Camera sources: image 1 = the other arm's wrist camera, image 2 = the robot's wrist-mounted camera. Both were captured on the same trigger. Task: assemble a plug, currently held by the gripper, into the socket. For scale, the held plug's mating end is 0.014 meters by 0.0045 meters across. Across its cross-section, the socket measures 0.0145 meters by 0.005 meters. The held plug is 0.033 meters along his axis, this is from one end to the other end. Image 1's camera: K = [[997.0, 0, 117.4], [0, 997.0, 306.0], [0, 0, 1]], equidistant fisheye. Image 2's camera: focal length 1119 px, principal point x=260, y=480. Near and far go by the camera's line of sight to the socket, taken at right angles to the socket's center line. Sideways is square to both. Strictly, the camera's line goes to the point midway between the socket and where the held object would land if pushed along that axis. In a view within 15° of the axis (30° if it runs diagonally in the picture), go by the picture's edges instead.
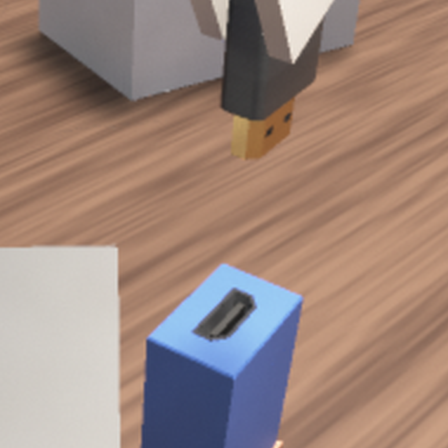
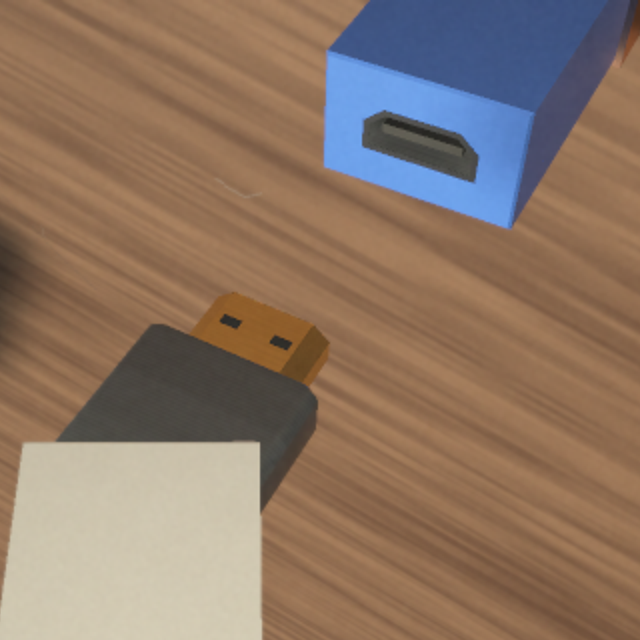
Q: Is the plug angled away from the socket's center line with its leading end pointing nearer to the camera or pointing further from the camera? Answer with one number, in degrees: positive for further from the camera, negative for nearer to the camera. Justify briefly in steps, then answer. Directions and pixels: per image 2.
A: If it were straight, the plug would be seen about 53° from end-on
It's seen about 53° from end-on
Its back end leans 53 - 53 = 0°
Answer: 0
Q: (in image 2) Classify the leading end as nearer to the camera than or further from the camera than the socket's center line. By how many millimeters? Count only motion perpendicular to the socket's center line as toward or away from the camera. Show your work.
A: Image 2: leading end at x=274, y=320, socket at x=419, y=143
Image 1: leading end at x=263, y=142, socket at x=228, y=315
Let g be the gap along the axis, d the offset away from image 2's camera, and s the offset to the right in image 2
s ≈ -1.6 mm
In image 2 it looks 24.1 mm out along the axis: 0.67 g + 0.74 d + 0.01 s = 24.1
In image 1 it looks 2.6 mm across the axis (right is positive): -0.65 d - 0.76 s = 2.6
Solving: g = 38.3 mm, d = -2.1 mm
Answer: Nearer, 2.1 mm
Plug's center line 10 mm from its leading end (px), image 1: x=270, y=88
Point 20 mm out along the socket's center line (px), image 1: x=238, y=229
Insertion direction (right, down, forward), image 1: [-0.02, 0.77, 0.64]
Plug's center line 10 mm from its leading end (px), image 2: x=229, y=381
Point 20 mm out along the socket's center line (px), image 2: x=351, y=238
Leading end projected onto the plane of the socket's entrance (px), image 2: x=417, y=125
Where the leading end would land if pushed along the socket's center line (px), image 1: x=241, y=319
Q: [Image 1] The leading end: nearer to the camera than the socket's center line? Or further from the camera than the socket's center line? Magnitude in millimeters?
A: Nearer, 0.5 mm
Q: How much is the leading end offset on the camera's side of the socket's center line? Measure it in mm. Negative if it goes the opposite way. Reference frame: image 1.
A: 0.5
